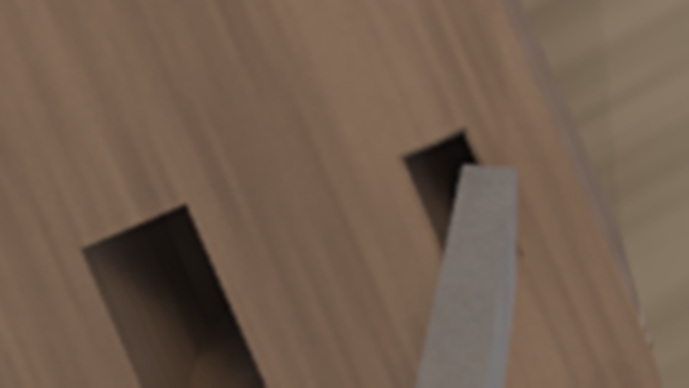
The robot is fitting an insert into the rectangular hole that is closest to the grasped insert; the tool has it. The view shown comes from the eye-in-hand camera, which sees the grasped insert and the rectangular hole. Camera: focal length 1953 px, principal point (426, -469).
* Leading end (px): (490, 223)
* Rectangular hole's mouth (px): (459, 207)
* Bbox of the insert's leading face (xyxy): [463, 164, 516, 283]
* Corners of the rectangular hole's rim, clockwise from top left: (401, 160), (464, 132), (517, 255), (455, 282)
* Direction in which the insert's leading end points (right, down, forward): [0.10, -0.04, 0.99]
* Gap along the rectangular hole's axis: 3 mm
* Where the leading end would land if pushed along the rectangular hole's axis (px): (489, 214)
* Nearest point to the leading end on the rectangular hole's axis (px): (460, 217)

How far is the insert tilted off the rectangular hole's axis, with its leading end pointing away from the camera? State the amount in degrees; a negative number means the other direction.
-1.3

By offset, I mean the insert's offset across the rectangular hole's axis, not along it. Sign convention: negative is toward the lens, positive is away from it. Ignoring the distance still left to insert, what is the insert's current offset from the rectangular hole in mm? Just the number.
1

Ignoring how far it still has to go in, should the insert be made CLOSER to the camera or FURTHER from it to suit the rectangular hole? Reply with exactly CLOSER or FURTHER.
CLOSER

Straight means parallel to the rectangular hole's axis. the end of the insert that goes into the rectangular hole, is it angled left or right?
right

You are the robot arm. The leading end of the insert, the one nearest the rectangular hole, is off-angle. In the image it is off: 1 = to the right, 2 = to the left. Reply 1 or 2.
1

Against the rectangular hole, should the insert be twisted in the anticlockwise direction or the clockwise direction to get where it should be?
anticlockwise

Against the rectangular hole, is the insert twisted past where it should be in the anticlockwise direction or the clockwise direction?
clockwise
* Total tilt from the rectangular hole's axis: 6.0 deg
